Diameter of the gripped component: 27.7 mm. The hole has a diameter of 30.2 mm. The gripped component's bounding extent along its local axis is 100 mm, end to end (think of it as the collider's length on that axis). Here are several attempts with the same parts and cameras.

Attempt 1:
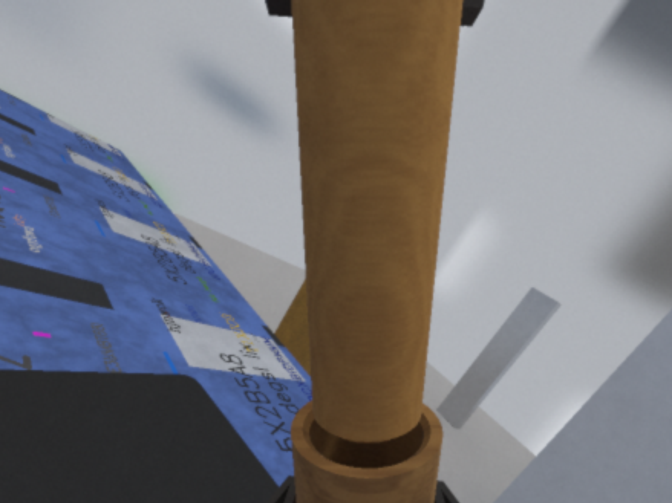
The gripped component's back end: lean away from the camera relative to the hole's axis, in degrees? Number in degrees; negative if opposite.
0
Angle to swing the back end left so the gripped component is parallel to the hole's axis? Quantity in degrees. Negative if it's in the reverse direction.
0

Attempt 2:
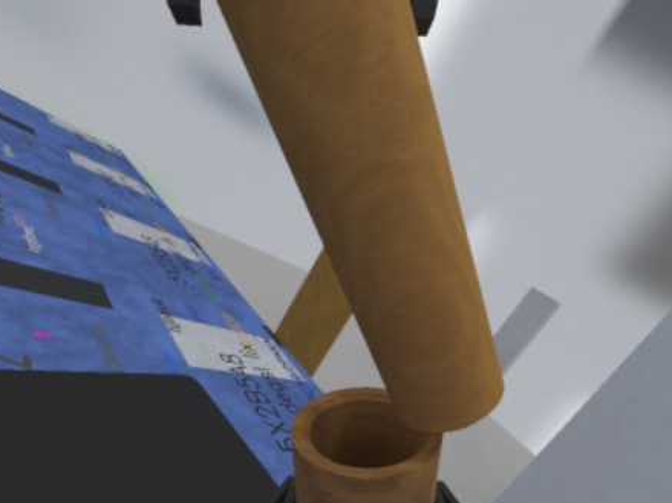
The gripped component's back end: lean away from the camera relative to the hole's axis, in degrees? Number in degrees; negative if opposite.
-7
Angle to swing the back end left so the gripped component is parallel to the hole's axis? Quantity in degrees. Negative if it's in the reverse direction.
-21

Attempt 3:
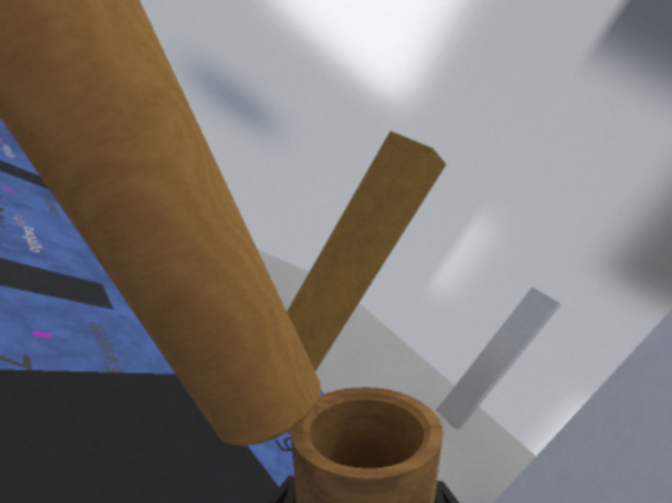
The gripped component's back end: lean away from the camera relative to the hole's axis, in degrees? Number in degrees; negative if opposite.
-1
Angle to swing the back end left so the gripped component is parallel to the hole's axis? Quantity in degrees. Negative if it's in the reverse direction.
-20

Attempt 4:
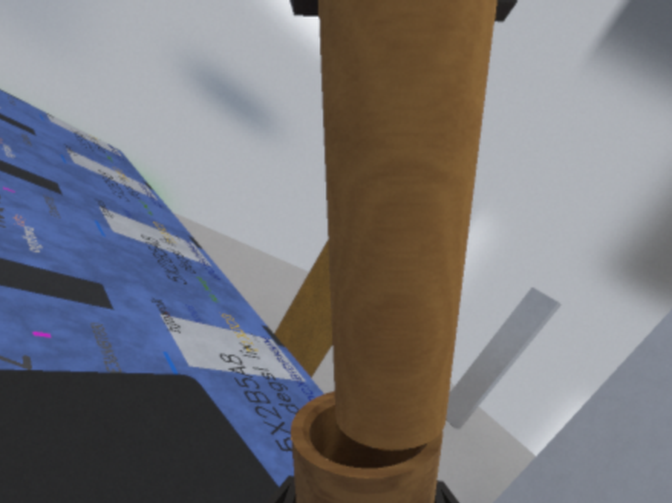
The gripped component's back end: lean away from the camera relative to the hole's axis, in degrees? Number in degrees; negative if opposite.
-1
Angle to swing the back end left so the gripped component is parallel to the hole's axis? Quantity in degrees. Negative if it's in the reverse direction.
-1

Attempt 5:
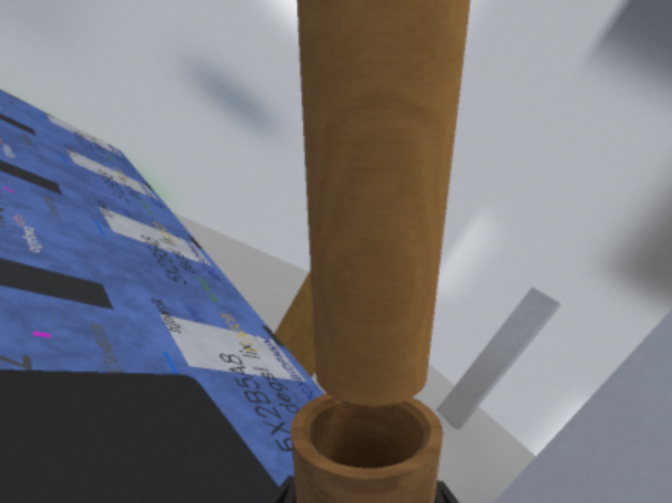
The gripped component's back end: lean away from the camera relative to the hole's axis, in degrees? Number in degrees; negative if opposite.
-3
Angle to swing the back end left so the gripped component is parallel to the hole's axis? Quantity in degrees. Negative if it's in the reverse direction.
0
